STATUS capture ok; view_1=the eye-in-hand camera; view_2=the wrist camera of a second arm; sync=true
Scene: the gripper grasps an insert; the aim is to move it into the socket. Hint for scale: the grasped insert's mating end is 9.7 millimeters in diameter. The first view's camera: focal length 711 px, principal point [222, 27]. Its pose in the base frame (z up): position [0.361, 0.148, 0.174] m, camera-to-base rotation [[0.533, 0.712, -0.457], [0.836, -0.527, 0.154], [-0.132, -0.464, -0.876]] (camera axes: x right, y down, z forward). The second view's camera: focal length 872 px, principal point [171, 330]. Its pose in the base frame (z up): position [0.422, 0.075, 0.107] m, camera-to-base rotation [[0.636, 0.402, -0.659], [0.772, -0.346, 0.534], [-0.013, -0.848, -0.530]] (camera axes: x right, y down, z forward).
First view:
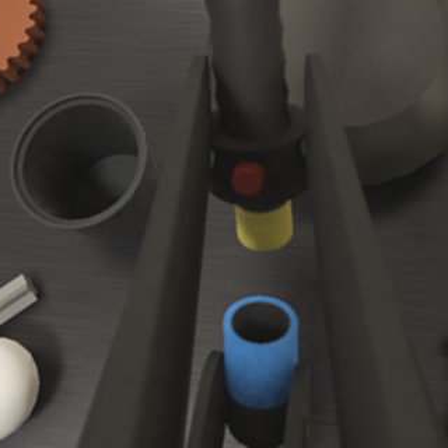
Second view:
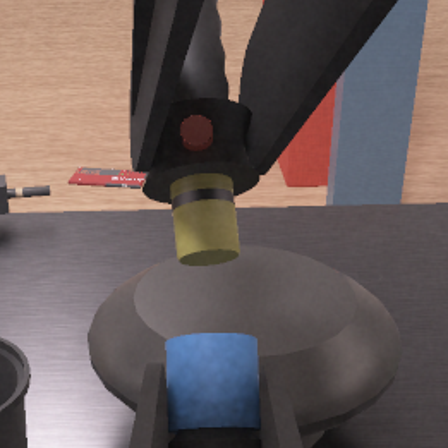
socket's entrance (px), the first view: [260, 321]
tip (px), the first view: [265, 234]
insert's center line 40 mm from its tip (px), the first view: [244, 21]
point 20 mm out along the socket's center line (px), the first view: [259, 224]
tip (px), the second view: [209, 257]
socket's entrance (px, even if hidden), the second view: [211, 341]
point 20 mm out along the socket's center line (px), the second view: [206, 209]
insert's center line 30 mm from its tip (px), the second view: [189, 77]
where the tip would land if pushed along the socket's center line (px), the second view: [212, 348]
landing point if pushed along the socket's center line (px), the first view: [266, 299]
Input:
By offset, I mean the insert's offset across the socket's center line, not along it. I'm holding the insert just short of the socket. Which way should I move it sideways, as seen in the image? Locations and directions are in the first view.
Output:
Left.
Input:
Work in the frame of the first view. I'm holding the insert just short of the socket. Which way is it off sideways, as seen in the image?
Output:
Right.
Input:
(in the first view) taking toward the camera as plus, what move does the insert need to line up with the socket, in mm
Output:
+5.6 mm
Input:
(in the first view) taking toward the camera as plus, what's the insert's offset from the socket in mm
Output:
-5.6 mm
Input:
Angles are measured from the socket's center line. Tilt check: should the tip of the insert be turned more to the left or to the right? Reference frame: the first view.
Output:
left
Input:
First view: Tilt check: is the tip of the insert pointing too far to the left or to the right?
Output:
right
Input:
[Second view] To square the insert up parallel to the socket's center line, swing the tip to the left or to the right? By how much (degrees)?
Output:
left, 4 degrees
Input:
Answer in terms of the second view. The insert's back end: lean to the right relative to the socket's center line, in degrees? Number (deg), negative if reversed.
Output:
-4
